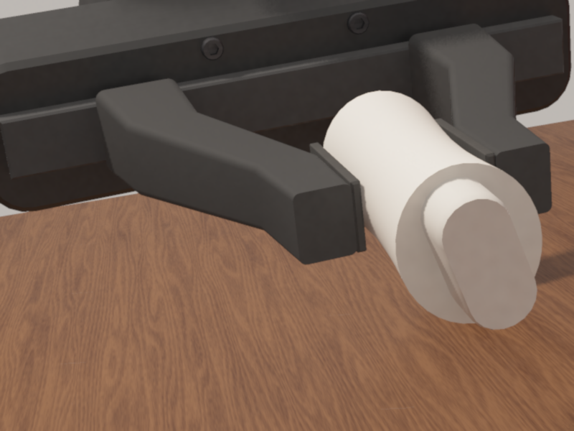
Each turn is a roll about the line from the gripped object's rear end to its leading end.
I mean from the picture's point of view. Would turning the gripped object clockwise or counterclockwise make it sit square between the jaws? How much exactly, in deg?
18° clockwise
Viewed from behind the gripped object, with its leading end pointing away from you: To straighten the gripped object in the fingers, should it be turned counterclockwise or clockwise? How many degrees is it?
18° counterclockwise
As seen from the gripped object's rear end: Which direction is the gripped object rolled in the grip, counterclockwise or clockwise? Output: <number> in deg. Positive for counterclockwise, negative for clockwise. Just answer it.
-18
